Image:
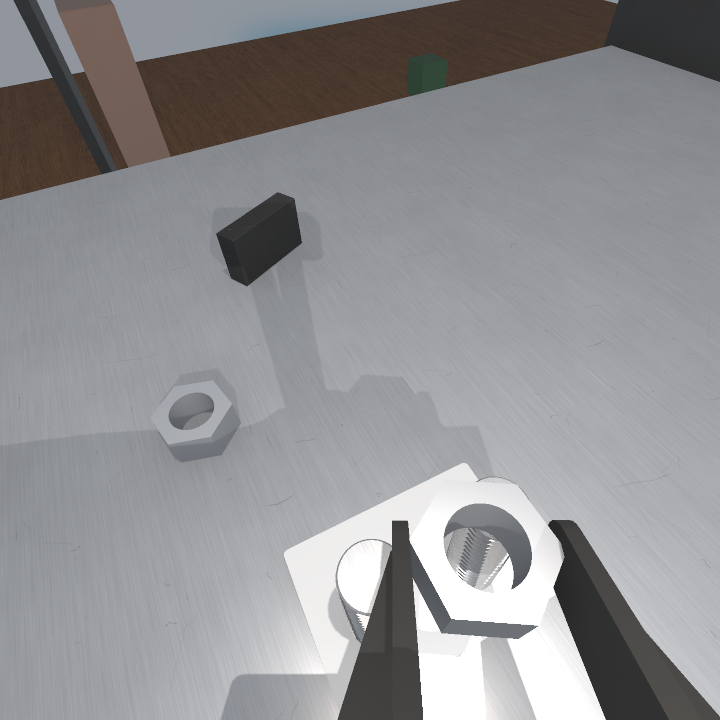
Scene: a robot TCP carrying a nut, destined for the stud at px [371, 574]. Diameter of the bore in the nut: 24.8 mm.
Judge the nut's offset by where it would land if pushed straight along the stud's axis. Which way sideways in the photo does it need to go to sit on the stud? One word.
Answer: left
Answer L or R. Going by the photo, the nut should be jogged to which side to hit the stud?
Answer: L
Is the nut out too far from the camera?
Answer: Yes
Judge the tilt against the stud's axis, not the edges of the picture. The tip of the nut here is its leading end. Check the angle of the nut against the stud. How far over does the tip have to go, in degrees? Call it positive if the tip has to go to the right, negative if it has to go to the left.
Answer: +2°
